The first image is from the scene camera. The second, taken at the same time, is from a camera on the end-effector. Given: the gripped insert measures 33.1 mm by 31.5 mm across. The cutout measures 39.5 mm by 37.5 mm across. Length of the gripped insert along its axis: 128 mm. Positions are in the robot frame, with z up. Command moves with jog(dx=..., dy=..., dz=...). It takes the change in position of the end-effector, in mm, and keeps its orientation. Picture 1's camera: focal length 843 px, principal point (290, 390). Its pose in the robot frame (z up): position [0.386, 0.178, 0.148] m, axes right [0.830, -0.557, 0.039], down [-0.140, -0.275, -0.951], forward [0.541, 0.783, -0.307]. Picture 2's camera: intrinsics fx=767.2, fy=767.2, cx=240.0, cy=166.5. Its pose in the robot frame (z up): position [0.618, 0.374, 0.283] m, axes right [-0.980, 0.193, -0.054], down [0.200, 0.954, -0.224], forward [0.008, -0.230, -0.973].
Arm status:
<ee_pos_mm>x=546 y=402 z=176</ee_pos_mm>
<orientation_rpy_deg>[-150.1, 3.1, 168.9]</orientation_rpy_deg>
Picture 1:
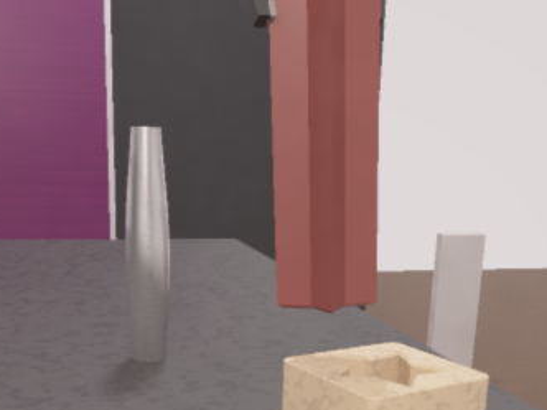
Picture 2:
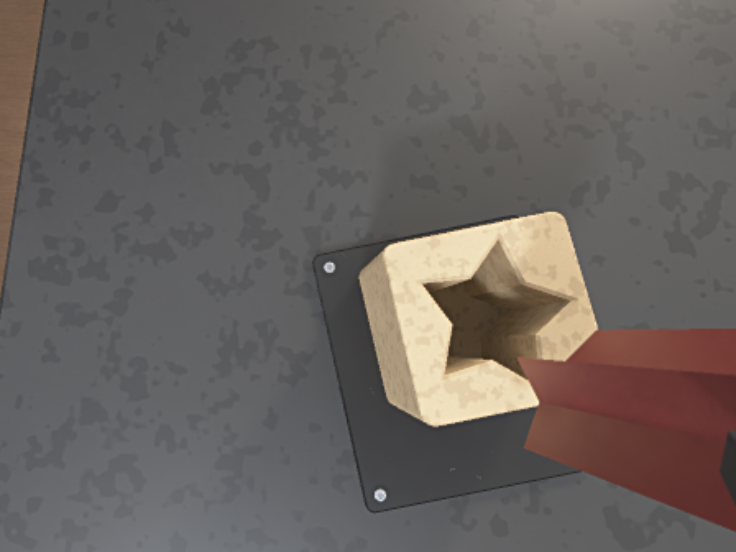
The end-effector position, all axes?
x=546 y=402 z=176

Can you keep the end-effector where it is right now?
jog(dx=0, dy=0, dz=0)
